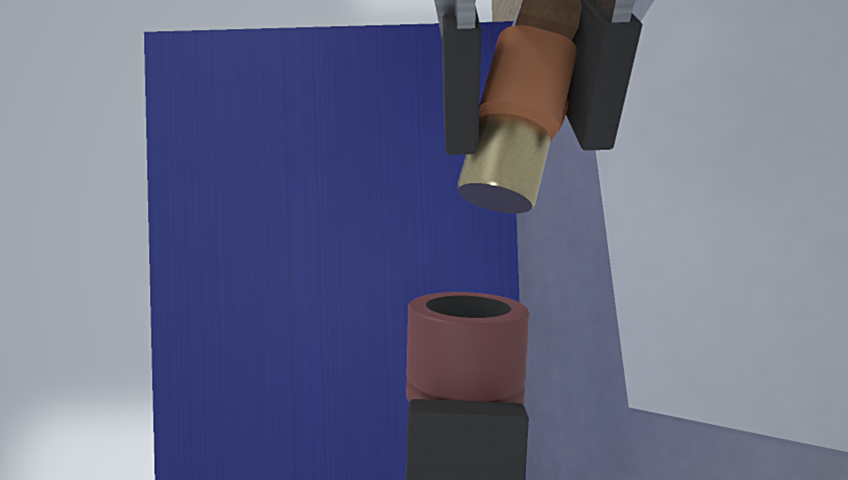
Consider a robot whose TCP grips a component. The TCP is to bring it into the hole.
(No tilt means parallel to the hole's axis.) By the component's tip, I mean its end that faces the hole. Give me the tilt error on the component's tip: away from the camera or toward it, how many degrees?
Toward the camera, 22.0°
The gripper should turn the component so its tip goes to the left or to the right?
So the tip goes to the right.
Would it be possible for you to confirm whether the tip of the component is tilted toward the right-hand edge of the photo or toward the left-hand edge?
It is tilted toward the left-hand edge.
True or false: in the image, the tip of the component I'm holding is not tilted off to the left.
False
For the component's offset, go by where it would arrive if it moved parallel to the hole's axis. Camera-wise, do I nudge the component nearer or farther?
farther
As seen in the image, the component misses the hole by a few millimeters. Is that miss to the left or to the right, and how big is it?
To the right, 5 mm
